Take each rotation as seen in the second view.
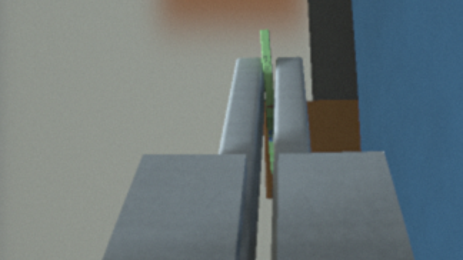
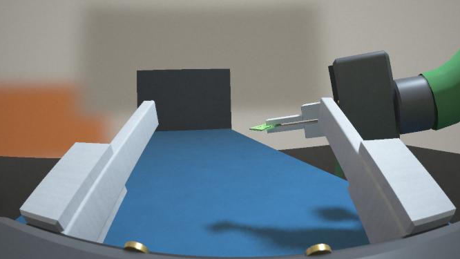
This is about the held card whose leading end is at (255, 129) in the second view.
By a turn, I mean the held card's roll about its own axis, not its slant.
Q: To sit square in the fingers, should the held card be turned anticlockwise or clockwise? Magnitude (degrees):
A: Anticlockwise, 4.1°
